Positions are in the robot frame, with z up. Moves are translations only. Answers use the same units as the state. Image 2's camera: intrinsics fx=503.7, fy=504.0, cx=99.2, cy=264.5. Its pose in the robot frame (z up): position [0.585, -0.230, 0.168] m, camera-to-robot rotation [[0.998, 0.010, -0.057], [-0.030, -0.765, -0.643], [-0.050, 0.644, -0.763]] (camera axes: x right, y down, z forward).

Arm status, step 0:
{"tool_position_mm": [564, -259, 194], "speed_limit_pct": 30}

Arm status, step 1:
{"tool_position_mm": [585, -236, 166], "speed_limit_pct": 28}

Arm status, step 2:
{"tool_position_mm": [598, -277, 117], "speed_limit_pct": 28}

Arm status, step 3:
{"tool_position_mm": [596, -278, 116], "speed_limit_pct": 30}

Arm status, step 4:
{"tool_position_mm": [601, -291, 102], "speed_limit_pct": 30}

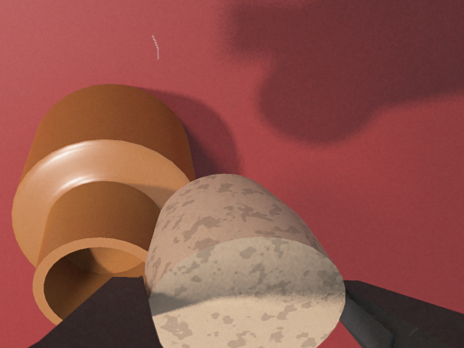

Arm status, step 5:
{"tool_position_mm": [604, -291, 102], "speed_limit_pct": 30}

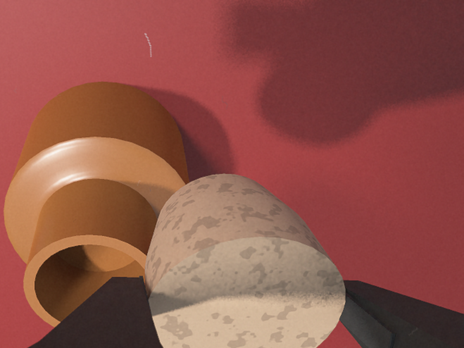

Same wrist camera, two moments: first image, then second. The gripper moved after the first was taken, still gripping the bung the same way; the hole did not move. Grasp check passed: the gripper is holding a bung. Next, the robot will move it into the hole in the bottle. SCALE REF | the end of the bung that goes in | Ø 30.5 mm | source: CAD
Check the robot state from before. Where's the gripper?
[604, -291, 102]
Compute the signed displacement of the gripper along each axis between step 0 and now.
[40, -32, -92]
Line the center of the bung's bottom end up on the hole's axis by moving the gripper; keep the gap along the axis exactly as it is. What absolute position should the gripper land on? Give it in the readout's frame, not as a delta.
[577, -321, 102]
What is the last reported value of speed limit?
30%
